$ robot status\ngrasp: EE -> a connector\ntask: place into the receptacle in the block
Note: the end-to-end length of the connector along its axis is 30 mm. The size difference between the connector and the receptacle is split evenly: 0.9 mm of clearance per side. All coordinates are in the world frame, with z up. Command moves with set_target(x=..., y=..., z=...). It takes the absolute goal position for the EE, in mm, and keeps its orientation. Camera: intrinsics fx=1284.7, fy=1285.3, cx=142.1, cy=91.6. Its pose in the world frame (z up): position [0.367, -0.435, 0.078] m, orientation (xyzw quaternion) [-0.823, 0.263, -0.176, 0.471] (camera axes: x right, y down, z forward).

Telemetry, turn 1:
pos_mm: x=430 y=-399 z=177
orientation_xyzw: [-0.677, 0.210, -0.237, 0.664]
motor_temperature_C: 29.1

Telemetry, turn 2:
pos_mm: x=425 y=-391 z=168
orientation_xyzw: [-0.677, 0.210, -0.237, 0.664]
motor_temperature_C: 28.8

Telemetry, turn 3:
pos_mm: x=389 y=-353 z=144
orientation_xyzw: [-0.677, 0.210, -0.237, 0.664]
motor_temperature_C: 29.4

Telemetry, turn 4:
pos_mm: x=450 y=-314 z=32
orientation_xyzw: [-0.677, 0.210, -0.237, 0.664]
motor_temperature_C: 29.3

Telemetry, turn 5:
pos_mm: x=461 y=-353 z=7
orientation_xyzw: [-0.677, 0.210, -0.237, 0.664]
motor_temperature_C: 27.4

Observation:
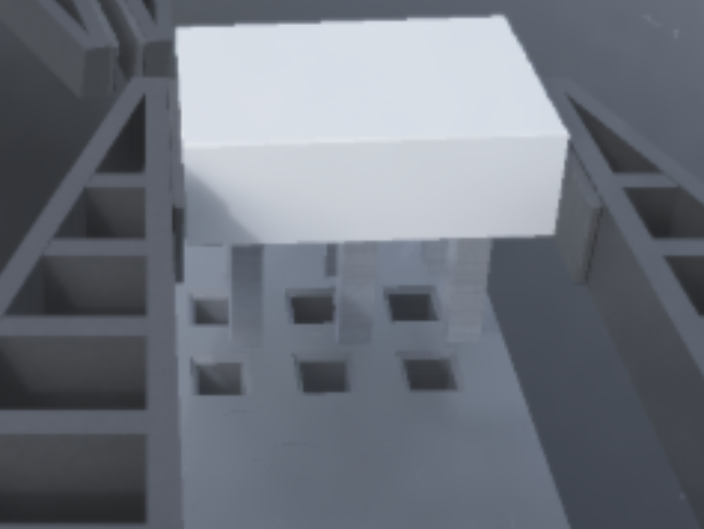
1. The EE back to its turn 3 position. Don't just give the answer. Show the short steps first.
Now at x=461 y=-353 z=7
Move by x=-72 y=0 z=137
x: 461 - 72 = 389
y: -353 + 0 = -353
z: 7 + 137 = 144
Answer: set_target(x=389, y=-353, z=144)
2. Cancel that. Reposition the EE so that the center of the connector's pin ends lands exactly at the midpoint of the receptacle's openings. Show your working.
Now at x=461 y=-353 z=7
Move by x=-2 y=2 z=-6
x: 461 - 2 = 459
y: -353 + 2 = -351
z: 7 - 6 = 1
Answer: set_target(x=459, y=-351, z=1)
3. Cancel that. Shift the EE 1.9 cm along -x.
set_target(x=442, y=-353, z=7)
